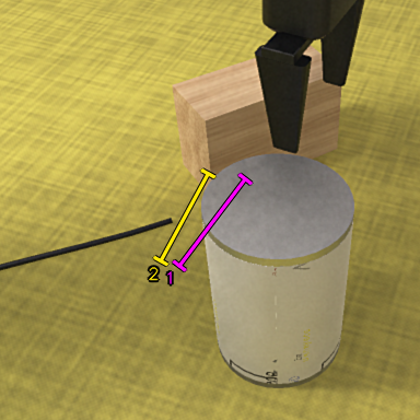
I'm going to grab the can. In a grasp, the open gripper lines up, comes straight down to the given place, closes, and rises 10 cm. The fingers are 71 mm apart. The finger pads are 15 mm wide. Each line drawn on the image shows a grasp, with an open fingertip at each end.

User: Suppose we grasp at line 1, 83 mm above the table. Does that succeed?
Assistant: No
